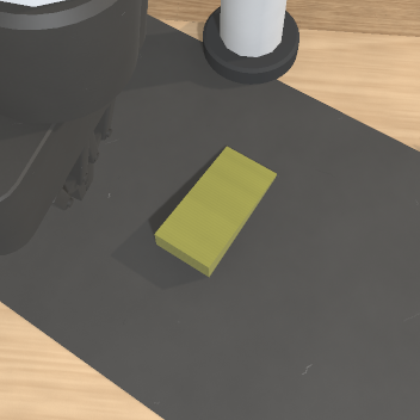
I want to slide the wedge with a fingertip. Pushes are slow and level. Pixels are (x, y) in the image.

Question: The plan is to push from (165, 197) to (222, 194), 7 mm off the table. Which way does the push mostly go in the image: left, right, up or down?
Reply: right

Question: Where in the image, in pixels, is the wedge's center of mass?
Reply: (209, 217)

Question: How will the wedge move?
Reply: It slides, and turns clockwise by about 20° (seen from above).
